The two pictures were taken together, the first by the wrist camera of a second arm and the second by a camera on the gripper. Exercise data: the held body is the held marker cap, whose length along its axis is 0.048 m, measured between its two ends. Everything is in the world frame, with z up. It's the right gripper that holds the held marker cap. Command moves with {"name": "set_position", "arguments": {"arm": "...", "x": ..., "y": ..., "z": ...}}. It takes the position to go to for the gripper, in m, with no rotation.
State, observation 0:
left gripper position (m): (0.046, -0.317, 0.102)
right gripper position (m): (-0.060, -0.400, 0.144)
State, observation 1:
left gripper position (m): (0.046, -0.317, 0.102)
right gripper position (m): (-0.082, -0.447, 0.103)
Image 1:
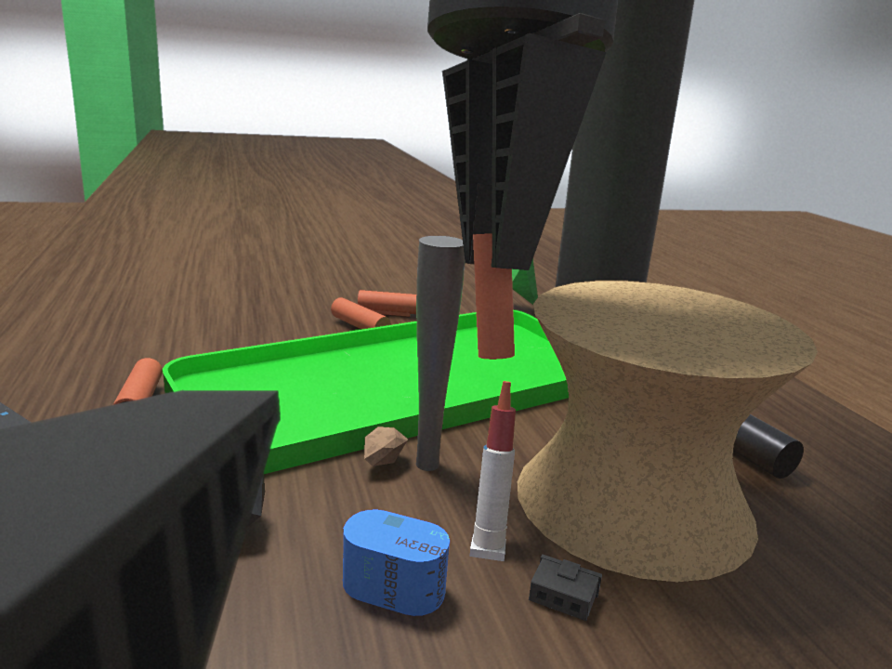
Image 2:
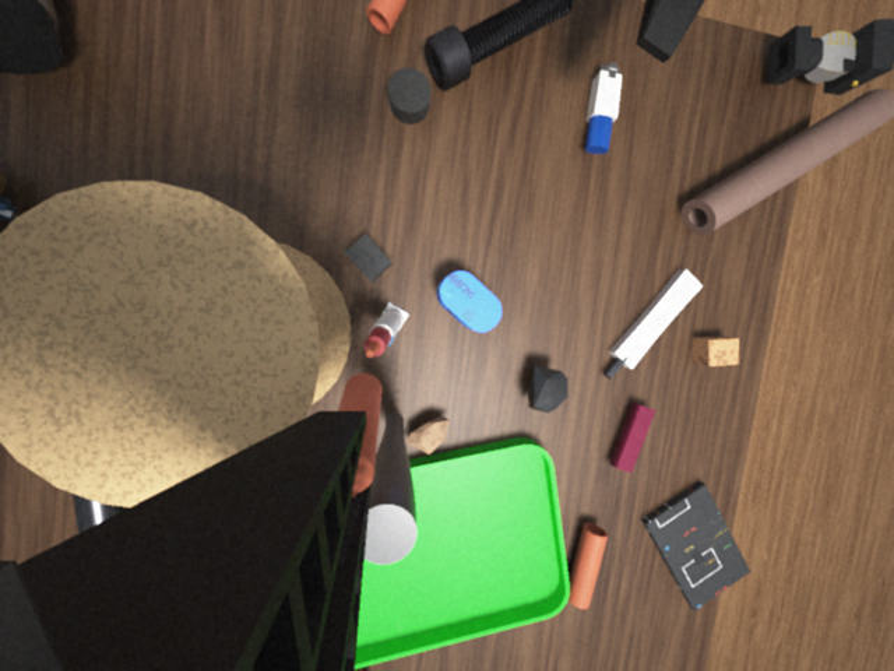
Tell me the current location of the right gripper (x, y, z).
(-0.082, -0.447, 0.103)
